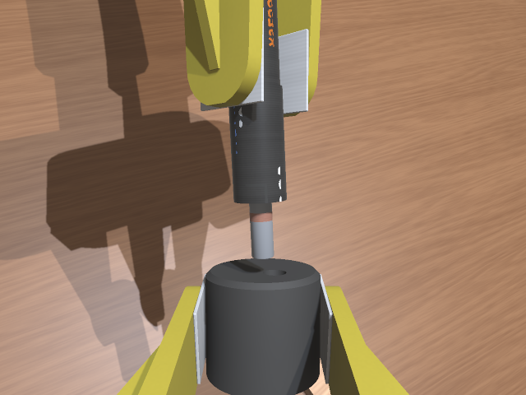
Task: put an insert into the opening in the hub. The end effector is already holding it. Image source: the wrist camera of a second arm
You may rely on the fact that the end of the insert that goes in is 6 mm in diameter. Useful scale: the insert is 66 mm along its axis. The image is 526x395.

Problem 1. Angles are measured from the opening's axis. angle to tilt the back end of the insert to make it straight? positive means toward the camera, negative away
-3°
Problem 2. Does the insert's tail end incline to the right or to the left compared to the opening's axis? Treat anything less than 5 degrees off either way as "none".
none
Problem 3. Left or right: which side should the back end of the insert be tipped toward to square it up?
Right
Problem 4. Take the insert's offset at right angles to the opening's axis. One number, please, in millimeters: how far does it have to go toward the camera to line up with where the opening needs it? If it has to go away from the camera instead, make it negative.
-3.4 mm
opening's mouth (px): (274,272)
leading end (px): (262,256)
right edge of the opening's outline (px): (286,272)
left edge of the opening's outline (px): (262,272)
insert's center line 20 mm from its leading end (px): (259,182)
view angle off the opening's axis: 76 degrees
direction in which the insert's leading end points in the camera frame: [0.05, 0.99, 0.11]
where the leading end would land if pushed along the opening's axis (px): (262,275)
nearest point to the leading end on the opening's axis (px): (274,254)
